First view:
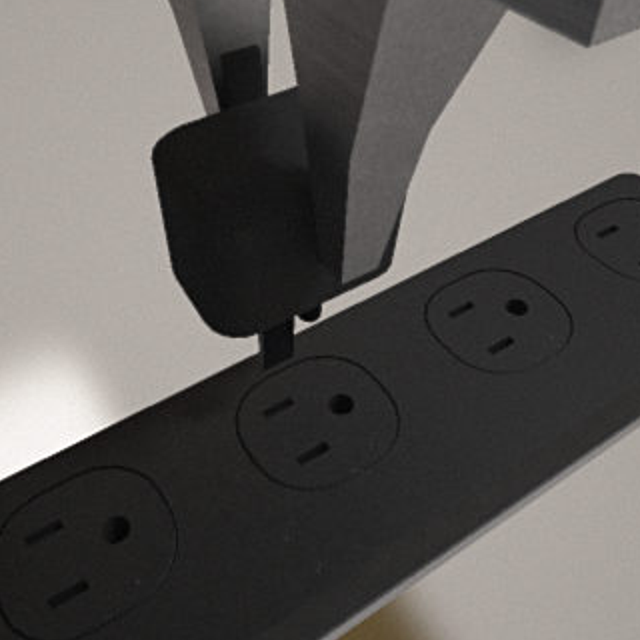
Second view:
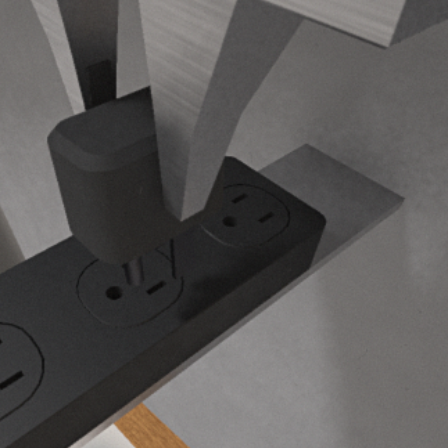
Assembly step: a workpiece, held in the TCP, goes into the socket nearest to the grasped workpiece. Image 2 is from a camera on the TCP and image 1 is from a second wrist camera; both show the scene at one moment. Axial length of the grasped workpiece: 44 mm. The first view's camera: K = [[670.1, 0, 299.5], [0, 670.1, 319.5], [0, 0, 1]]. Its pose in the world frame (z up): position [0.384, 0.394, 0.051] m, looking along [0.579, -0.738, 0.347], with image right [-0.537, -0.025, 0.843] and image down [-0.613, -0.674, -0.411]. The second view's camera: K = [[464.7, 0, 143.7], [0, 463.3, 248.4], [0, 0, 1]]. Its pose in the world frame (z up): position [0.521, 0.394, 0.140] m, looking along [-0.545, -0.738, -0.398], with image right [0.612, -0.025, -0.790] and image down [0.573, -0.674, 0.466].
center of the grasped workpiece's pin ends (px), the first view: (282, 326)
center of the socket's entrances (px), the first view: (317, 417)
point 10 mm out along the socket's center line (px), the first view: (316, 387)
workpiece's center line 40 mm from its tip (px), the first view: (285, 160)
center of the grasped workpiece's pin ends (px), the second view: (153, 269)
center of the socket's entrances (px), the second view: (130, 283)
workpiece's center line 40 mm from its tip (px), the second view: (138, 133)
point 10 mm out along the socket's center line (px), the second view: (128, 261)
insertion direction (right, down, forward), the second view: [0.03, 0.67, 0.74]
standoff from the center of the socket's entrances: 0.017 m
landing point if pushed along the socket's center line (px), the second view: (153, 306)
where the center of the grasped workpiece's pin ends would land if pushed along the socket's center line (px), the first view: (286, 380)
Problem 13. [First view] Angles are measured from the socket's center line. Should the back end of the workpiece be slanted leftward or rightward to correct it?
It should be slanted leftward.
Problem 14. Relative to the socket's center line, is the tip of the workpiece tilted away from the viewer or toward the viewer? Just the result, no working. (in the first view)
away
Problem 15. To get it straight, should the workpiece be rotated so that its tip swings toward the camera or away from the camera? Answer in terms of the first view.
Toward the camera
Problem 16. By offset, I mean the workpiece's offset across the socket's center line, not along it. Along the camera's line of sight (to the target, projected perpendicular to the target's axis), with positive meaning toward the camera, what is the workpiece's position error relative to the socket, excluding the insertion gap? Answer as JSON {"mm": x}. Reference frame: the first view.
{"mm": -10}
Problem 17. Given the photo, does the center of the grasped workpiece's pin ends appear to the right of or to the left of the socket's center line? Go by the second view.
right
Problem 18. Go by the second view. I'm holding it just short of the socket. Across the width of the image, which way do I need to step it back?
To the left.
